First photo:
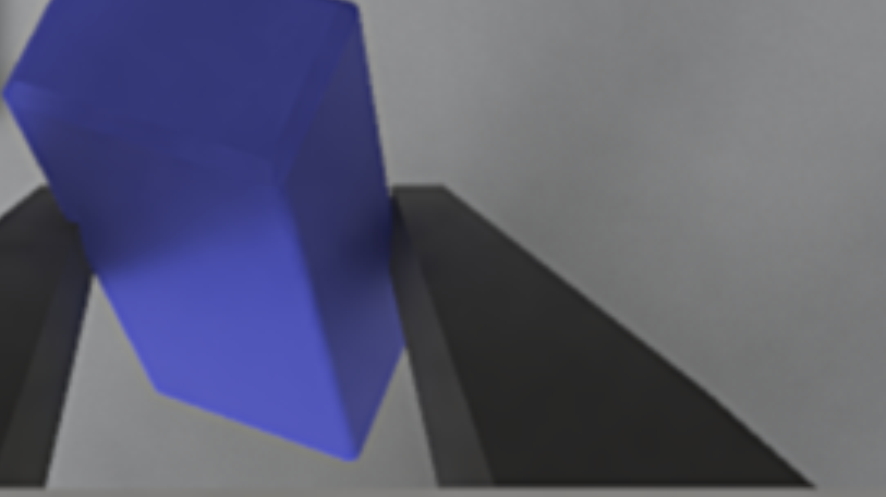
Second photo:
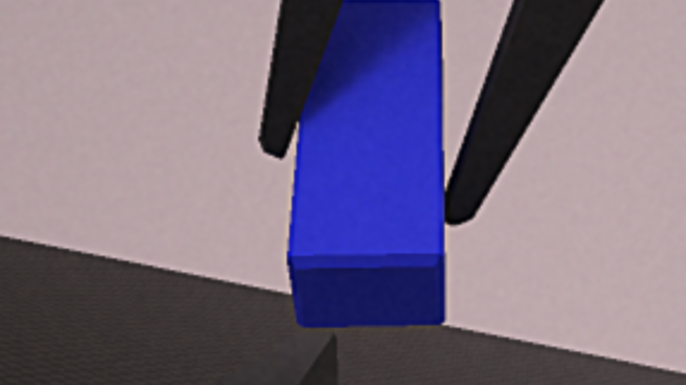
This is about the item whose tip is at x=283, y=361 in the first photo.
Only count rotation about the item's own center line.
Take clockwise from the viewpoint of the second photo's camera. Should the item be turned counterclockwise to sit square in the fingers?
No
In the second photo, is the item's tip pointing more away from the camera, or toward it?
Toward
